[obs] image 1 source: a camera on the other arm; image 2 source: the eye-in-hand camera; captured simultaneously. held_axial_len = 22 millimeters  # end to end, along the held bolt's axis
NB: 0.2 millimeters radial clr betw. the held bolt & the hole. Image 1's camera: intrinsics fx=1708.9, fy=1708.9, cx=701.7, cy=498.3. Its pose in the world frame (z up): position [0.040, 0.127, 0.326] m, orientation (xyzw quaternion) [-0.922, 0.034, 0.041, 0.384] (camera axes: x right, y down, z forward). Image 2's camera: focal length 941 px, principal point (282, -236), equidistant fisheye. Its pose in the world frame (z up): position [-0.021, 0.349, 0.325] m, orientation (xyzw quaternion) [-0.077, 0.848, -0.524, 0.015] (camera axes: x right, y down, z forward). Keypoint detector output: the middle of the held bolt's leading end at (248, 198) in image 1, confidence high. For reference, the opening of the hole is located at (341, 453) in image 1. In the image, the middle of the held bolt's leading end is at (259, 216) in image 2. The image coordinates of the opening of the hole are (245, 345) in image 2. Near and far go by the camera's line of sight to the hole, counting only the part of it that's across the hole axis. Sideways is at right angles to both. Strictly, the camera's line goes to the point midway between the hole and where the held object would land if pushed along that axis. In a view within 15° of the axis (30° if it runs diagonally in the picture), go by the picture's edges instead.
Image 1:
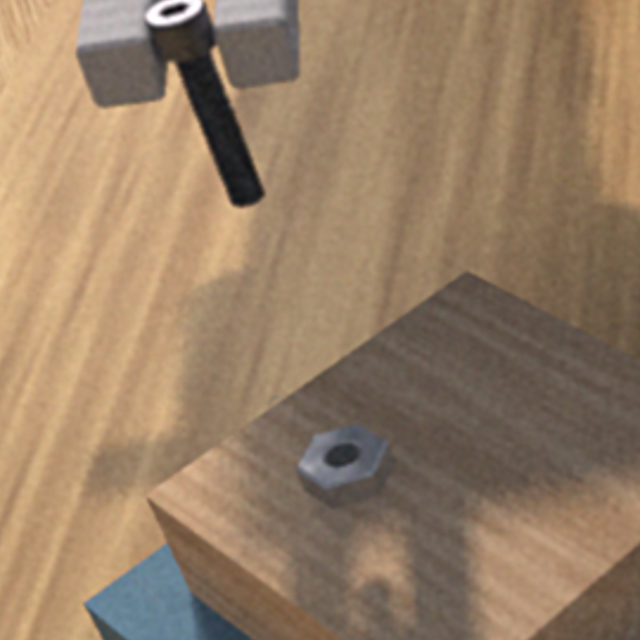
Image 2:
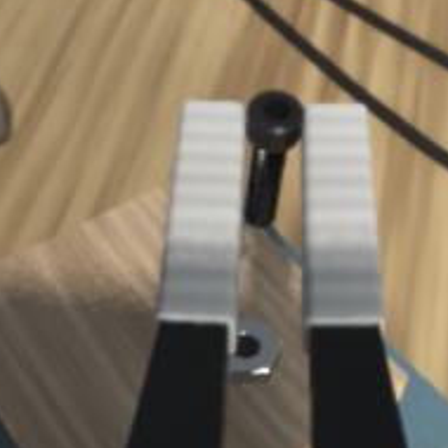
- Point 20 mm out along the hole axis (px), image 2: (249, 280)
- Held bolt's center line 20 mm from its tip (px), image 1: (180, 25)
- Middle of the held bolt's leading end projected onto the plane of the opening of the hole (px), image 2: (250, 349)
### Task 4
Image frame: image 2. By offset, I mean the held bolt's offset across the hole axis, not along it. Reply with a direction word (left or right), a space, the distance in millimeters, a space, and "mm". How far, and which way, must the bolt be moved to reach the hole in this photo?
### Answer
left 0.8 mm
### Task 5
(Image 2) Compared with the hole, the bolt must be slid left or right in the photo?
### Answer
Left
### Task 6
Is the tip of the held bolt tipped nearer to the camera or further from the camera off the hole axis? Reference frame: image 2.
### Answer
Further
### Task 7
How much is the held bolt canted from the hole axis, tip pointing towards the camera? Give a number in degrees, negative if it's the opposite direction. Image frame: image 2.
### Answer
-3
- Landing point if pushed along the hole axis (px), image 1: (335, 450)
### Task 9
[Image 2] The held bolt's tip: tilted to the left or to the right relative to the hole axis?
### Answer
Left
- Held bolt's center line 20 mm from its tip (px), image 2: (275, 118)
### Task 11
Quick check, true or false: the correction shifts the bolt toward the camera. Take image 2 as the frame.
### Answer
False
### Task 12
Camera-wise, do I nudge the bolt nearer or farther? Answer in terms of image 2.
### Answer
farther
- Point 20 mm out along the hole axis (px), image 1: (297, 324)
